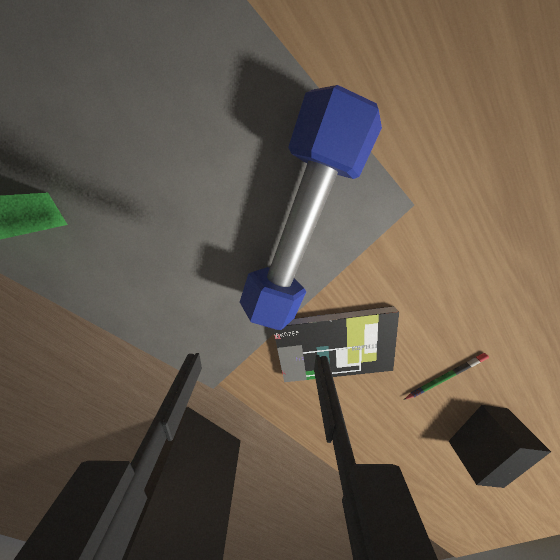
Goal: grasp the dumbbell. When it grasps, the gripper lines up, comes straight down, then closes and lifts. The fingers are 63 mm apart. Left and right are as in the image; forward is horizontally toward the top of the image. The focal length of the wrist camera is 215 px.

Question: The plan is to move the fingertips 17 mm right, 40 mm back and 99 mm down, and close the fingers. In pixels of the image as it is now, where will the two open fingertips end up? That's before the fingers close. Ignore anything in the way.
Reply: (254, 316) and (314, 317)

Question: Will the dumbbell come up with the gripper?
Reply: No

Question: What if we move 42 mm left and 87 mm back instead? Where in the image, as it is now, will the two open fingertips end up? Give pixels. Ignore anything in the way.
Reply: (162, 449) and (249, 450)

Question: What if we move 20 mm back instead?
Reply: (206, 385) and (312, 387)
